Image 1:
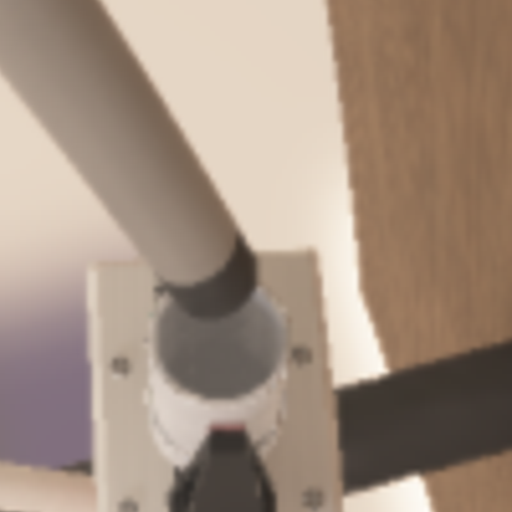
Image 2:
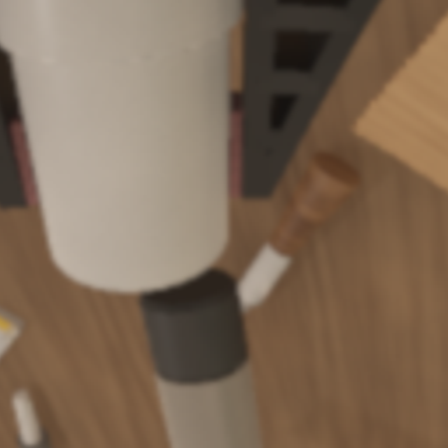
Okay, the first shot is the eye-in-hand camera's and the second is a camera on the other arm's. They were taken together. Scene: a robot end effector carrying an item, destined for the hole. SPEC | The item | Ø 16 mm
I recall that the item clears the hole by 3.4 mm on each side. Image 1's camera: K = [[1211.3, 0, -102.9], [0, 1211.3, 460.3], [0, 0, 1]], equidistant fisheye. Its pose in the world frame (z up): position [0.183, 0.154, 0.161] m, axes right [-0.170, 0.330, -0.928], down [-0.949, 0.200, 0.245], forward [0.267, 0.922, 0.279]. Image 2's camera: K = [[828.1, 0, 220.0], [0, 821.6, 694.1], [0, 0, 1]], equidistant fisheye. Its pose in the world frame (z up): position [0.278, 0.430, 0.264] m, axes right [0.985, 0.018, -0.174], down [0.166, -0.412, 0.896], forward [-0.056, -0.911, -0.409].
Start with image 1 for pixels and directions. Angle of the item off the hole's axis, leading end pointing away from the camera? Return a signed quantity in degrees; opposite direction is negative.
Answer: -6.2
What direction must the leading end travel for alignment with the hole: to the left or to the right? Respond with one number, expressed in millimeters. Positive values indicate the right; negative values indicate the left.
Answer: 1.0
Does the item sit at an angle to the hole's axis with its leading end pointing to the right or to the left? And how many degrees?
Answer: Right, 18.2 degrees
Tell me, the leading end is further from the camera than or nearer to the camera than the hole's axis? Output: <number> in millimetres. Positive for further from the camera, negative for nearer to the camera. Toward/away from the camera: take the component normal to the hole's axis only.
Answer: 6.7
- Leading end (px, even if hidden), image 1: [216, 280]
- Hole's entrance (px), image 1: [219, 337]
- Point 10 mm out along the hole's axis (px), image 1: [220, 318]
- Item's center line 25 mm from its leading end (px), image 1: [167, 206]
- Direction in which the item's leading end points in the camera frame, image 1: [0.51, 0.33, 0.79]
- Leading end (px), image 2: [187, 284]
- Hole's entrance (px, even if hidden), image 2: [139, 235]
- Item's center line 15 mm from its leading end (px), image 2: [201, 363]
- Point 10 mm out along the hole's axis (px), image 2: [143, 282]
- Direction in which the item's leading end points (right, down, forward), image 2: [-0.14, -0.58, -0.80]
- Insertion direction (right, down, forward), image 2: [0.00, -0.32, -0.95]
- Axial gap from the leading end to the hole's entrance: 10.4 mm
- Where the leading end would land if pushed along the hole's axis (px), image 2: [185, 235]
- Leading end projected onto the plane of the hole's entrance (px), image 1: [215, 302]
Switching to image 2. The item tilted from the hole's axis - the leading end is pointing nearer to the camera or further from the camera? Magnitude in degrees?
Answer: Further, 18.1 degrees
